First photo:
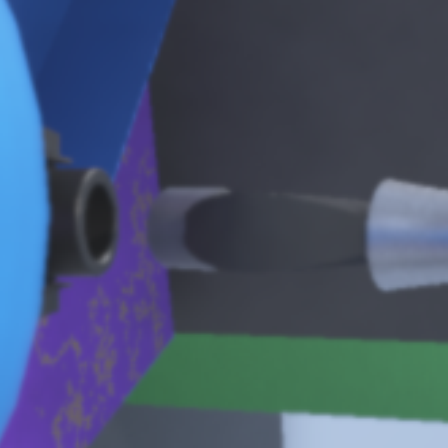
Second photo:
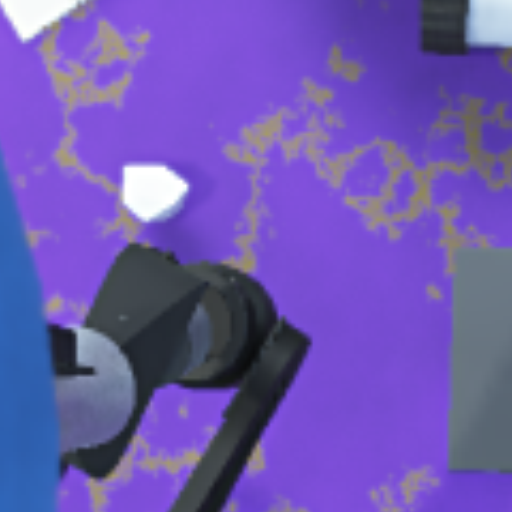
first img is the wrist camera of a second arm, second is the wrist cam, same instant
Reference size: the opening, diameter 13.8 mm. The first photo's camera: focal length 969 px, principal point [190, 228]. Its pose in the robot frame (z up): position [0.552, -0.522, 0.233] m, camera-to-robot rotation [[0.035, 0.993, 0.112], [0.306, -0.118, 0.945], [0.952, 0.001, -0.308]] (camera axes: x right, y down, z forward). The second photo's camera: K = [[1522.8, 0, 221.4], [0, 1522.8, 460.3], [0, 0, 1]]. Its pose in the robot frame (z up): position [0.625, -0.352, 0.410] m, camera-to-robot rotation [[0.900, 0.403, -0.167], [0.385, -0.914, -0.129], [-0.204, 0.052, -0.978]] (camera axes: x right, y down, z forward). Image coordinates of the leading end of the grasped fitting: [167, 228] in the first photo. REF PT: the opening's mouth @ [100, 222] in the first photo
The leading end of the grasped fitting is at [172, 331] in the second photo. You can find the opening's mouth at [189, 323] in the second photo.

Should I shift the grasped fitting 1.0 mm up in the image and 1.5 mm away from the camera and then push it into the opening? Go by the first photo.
Not yet. Swing the grasped fitting's back end 14° away from the camera, pivoting on its tip. Then make that move, and push it straight in.
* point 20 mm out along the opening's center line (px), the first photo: [209, 222]
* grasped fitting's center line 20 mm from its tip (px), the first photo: [272, 231]
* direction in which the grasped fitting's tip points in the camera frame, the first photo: [-0.85, -0.03, 0.52]
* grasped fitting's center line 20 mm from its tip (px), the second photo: [127, 357]
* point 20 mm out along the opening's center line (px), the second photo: [160, 318]
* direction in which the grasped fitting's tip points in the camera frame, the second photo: [0.29, -0.27, 0.92]
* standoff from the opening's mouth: 12.9 mm
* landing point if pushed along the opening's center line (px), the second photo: [190, 334]
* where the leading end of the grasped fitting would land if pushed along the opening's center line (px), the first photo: [97, 228]
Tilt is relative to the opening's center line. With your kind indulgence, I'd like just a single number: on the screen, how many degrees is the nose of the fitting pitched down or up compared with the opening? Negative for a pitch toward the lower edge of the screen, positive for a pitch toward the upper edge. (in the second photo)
+13°
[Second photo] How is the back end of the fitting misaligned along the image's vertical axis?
Tilted down
